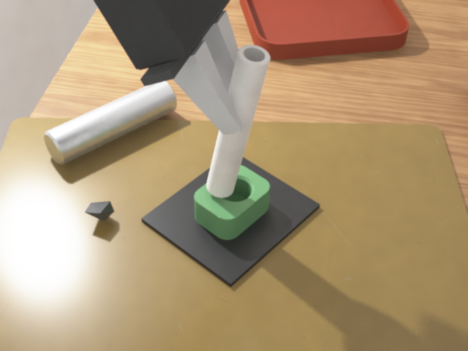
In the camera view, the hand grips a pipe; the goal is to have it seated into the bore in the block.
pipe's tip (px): (220,187)
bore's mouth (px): (235,188)
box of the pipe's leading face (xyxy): [206, 176, 233, 197]
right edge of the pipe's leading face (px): (233,188)
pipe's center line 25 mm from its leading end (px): (225,165)
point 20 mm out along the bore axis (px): (235,169)
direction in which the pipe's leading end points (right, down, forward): [-0.18, 0.67, 0.72]
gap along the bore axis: 3.6 mm
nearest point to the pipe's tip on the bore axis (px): (235,184)
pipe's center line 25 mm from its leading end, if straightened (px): (220,163)

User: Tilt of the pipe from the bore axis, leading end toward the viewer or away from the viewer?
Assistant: away

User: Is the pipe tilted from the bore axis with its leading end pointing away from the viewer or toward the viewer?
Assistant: away

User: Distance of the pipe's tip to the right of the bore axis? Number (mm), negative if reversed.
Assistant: -12.0

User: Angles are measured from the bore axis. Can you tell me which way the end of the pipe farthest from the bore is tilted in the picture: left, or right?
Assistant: Right

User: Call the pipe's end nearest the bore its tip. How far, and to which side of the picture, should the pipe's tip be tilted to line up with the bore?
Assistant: 9° to the right

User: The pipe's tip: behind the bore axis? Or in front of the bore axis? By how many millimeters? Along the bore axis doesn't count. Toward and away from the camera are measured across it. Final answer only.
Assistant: 2.8 mm in front
